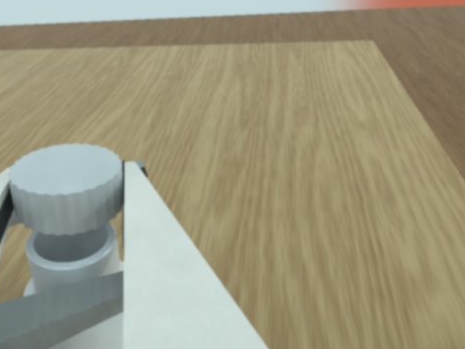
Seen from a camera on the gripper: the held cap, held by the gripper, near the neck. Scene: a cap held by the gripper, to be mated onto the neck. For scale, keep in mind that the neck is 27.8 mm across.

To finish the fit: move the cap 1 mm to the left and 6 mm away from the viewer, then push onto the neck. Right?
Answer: No. That move goes the wrong way. Tilt the cap's upper end 2.4° to the left, pivoting on its lower end. Move the cap 1 mm to the left and 6 mm toward the viewer. Then push it straight on.
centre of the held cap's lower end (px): (69, 204)
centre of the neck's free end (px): (70, 238)
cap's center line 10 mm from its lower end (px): (66, 175)
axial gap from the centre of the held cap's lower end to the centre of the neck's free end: 8 mm
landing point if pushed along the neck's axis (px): (73, 225)
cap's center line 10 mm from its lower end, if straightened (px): (64, 175)
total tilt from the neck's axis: 2.6°
